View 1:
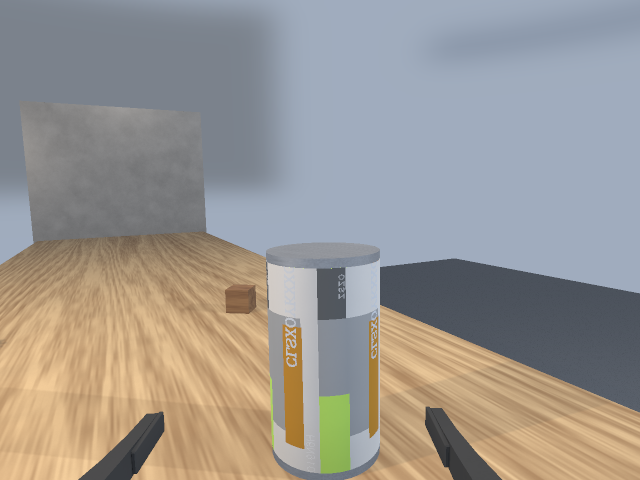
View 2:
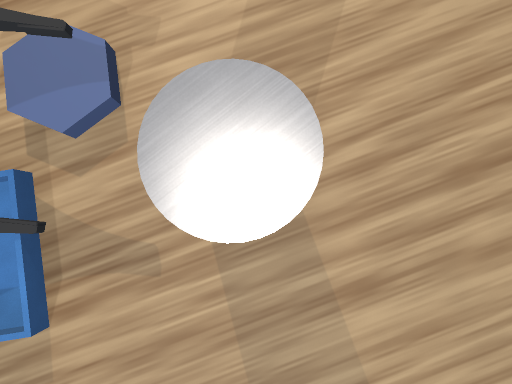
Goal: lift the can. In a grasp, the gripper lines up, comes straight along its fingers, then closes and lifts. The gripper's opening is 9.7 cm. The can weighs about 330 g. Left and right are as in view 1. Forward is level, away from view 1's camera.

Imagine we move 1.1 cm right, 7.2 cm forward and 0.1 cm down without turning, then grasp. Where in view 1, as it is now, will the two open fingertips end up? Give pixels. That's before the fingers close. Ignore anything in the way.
(233, 348) and (411, 345)

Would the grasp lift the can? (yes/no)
no
